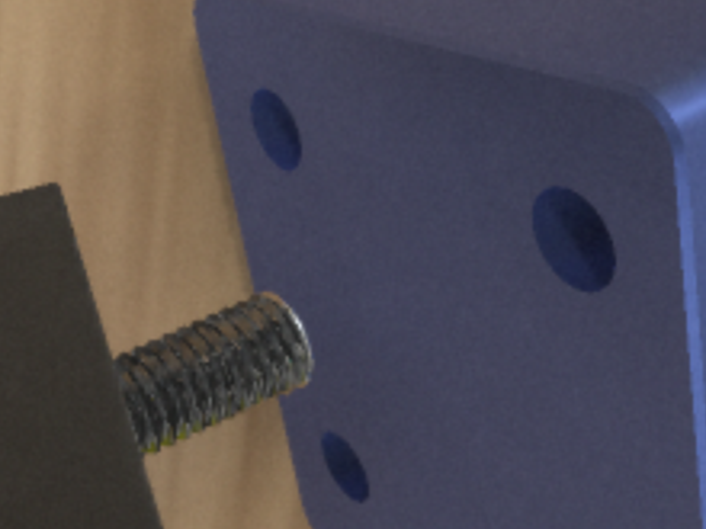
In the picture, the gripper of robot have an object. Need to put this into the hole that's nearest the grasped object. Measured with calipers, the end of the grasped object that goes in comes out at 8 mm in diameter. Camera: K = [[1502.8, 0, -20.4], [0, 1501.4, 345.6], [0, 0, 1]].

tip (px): (285, 338)
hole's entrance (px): (572, 239)
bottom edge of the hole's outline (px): (599, 291)
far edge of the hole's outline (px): (542, 254)
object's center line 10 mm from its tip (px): (171, 388)
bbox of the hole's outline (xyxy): [532, 186, 615, 292]
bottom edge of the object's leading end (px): (307, 383)
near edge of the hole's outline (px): (605, 224)
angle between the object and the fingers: 64°
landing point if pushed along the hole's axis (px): (566, 202)
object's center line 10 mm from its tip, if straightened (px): (172, 392)
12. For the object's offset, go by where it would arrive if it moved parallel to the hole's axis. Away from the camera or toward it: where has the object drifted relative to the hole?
Toward it
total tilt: 2°
